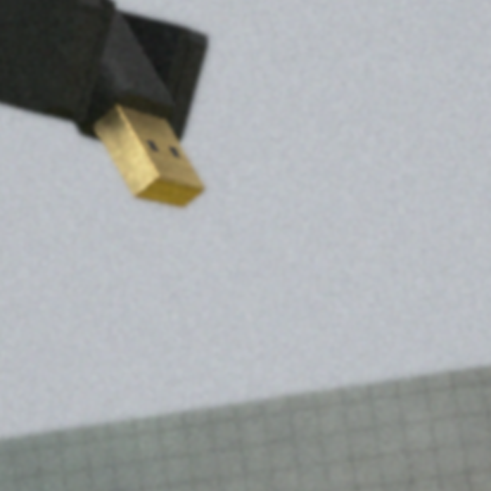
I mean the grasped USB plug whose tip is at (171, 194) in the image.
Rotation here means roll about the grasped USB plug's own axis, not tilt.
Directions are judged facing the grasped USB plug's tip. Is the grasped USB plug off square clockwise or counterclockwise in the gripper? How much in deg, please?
2.3° clockwise
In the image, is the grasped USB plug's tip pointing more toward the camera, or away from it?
Toward
